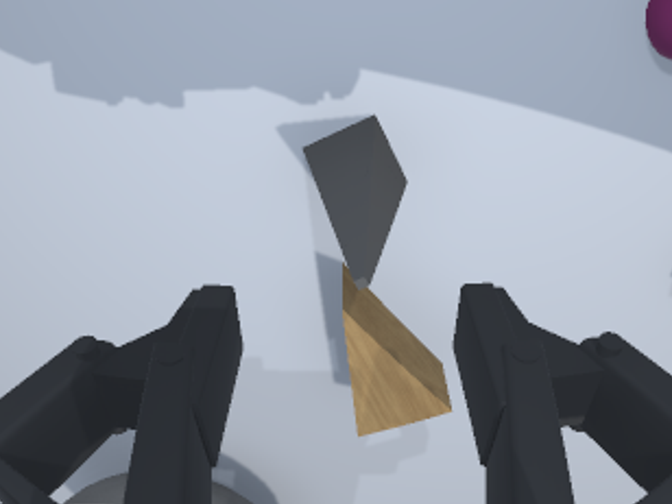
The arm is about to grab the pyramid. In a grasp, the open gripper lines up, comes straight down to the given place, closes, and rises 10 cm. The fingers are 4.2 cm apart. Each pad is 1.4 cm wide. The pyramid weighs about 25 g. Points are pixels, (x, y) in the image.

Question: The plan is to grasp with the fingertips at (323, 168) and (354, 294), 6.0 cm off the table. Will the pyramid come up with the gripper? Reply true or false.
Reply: true
